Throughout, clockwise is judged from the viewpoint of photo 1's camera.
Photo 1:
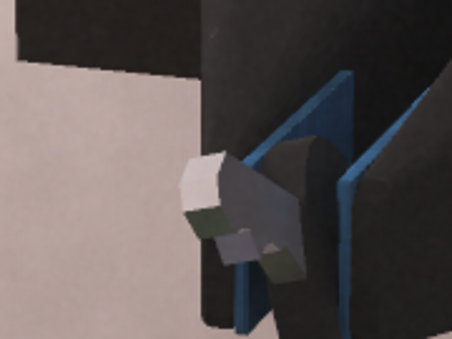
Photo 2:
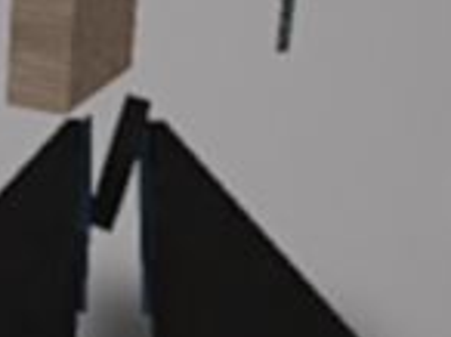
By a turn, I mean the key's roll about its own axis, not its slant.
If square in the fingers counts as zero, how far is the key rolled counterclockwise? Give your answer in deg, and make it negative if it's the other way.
+17

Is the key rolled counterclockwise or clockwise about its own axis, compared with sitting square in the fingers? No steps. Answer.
Counterclockwise
